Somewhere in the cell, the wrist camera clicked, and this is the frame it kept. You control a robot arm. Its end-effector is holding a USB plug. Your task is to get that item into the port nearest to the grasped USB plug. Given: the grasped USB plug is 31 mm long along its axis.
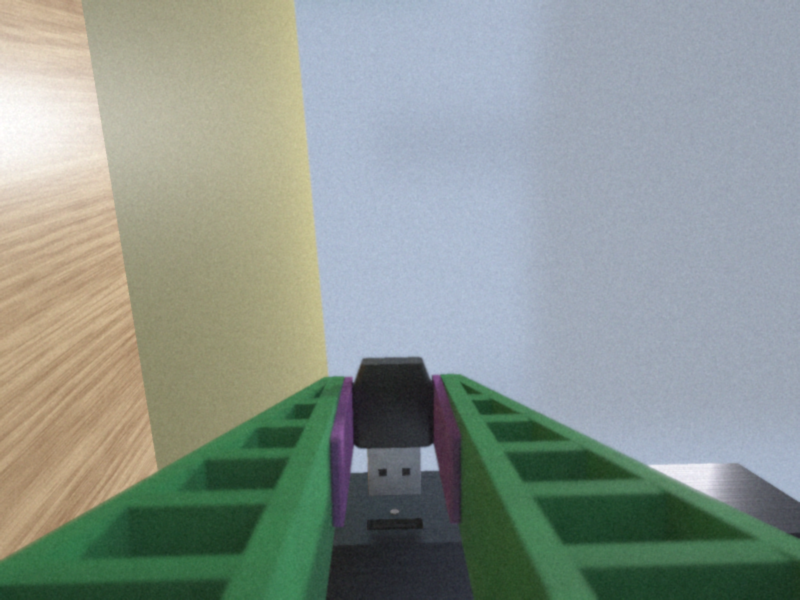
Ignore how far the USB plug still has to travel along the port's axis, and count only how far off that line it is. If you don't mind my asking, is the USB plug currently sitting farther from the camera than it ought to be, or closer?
farther
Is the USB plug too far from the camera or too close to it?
Too far from the camera, by 5.0 mm.
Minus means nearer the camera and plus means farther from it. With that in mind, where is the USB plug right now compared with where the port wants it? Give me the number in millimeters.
+5.0 mm
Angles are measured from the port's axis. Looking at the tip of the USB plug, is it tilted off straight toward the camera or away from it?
Away
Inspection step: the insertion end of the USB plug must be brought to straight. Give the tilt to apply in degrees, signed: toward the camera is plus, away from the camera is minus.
3°
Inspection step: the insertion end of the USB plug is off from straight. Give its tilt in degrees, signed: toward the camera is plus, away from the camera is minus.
-3°
